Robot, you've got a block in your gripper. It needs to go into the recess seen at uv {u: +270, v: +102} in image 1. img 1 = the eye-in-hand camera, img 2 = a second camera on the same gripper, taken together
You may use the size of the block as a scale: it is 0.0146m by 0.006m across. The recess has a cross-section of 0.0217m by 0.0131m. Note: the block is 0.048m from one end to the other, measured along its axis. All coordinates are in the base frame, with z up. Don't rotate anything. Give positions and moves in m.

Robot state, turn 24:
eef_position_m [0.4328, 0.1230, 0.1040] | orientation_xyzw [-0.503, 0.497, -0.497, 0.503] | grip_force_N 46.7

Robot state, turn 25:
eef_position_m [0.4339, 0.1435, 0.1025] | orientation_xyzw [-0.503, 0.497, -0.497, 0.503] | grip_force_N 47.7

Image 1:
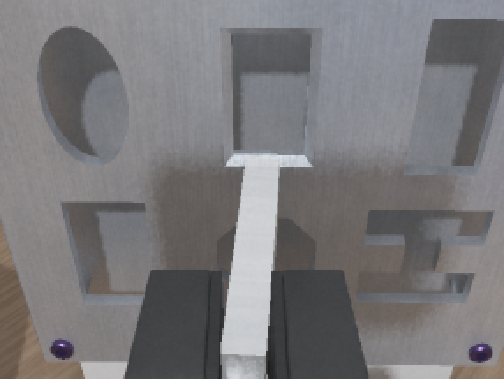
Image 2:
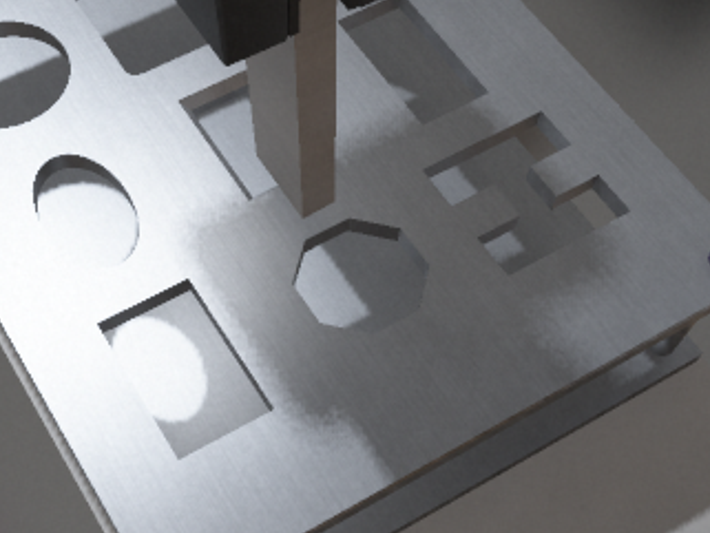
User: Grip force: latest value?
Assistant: 47.7 N
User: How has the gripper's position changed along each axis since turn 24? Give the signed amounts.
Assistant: [0.0011, 0.0205, -0.0015]
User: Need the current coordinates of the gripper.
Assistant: [0.4339, 0.1435, 0.1025]
